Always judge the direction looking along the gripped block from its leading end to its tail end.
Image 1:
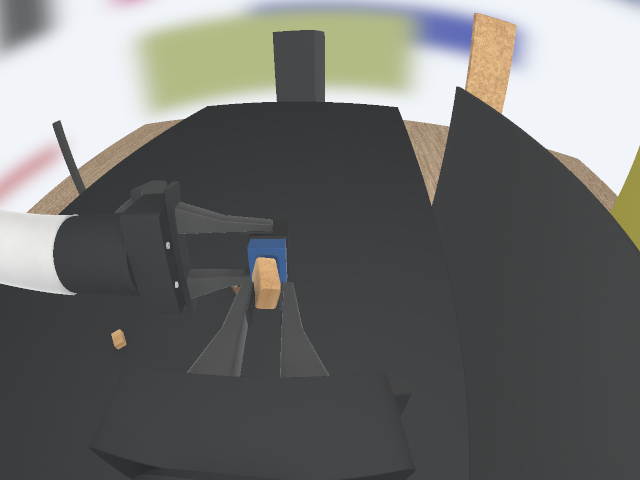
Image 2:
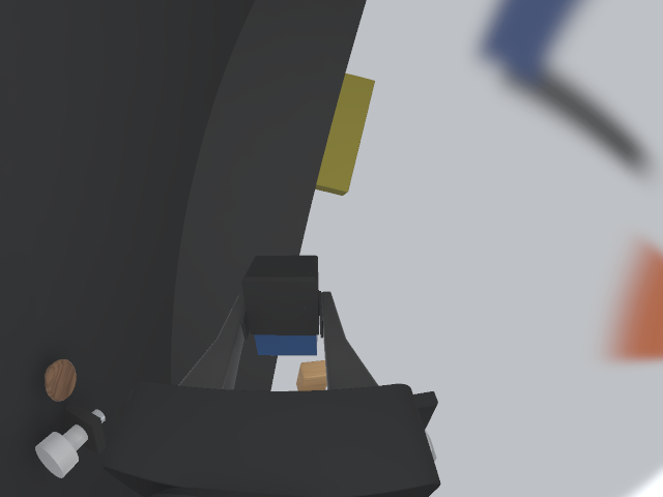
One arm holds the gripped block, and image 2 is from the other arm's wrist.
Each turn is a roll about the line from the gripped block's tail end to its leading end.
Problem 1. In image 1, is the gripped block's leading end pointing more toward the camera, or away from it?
away
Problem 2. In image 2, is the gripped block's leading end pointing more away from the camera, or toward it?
toward
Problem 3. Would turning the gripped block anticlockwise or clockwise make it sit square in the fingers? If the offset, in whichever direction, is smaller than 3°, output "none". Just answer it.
clockwise
